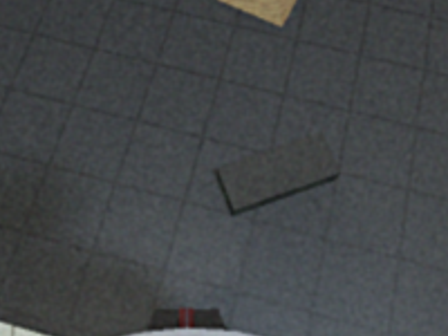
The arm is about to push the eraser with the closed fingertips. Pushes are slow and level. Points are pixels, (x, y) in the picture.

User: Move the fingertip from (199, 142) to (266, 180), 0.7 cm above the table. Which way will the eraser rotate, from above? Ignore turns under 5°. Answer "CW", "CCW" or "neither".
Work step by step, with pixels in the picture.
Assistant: In the picture, it goes mostly right.
The center of mass is at (277, 174).
The push's line passes below the center of mass.
Pushing right, below the center of mass, turns it counterclockwise.
Answer: CCW
